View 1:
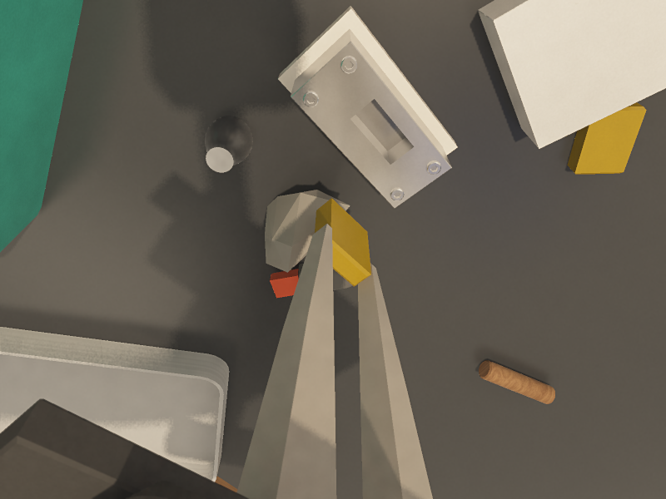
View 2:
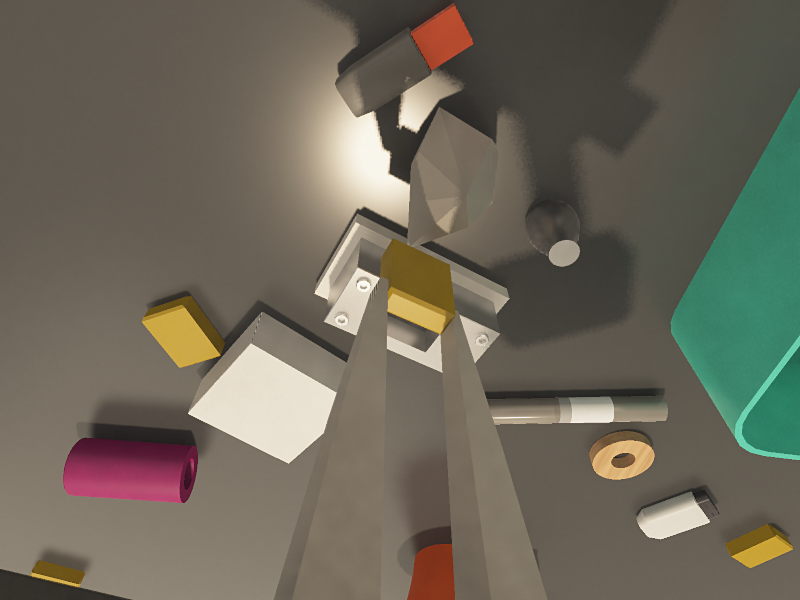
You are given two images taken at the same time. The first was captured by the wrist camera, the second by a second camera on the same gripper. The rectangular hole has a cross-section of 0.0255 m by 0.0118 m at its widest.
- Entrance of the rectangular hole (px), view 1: [382, 133]
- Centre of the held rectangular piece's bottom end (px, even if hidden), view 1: [342, 219]
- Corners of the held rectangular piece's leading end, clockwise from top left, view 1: [320, 209], [331, 200], [363, 230], [352, 238]
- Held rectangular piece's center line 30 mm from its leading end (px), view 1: [342, 262]
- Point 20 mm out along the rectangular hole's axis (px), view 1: [387, 154]
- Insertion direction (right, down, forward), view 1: [0.00, -0.58, 0.81]
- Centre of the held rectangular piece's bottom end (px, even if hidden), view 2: [415, 259]
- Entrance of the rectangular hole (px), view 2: [405, 330]
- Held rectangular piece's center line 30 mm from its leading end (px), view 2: [417, 310]
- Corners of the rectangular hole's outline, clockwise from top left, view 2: [384, 307], [440, 333], [425, 352], [370, 328]
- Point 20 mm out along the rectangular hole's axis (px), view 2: [405, 364]
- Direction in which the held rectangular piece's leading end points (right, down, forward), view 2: [0.00, -0.58, 0.81]
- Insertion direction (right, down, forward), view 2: [0.00, -0.58, 0.81]
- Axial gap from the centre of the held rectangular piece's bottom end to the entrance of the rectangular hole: 7.7 mm
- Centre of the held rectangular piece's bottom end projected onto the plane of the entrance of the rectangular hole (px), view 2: [415, 248]
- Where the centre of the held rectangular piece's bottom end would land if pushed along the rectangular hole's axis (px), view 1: [342, 210]

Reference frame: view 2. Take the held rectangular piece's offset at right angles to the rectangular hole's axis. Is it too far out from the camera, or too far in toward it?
Too far in toward the camera, 38.3 mm.

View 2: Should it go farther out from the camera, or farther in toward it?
Farther out from the camera, 38.3 mm.

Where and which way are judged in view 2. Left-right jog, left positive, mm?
4.0 mm

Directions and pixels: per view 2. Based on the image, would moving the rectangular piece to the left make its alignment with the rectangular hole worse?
No

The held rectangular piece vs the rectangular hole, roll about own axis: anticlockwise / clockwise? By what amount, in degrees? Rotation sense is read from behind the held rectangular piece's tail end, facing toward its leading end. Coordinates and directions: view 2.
Anticlockwise, 1 deg

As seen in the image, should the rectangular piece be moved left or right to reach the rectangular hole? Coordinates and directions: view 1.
Right

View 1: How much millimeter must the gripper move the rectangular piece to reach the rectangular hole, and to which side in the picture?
19.6 mm to the right
